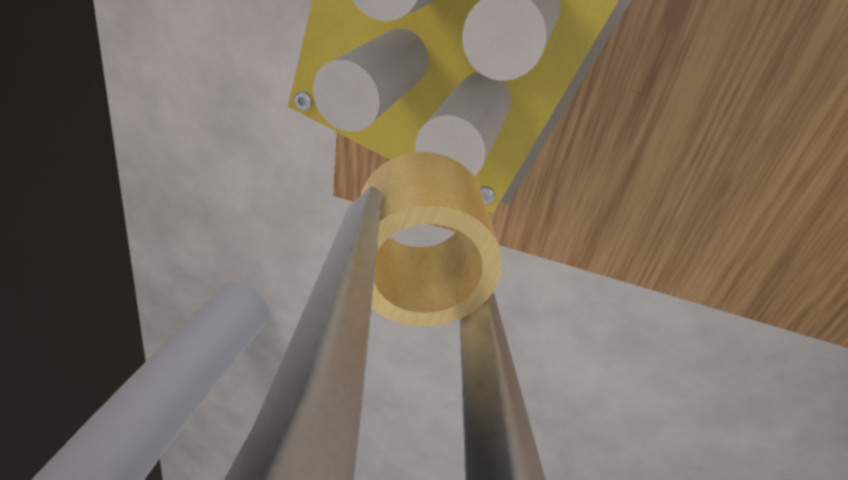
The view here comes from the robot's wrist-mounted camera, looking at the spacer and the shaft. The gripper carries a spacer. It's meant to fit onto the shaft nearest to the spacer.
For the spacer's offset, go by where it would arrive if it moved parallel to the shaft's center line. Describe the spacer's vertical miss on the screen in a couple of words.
Too far down

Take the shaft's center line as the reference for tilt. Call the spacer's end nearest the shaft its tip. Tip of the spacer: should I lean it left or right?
Right.

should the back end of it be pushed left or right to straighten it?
left

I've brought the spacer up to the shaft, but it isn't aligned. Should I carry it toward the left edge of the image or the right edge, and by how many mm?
The left edge, 1.5 mm
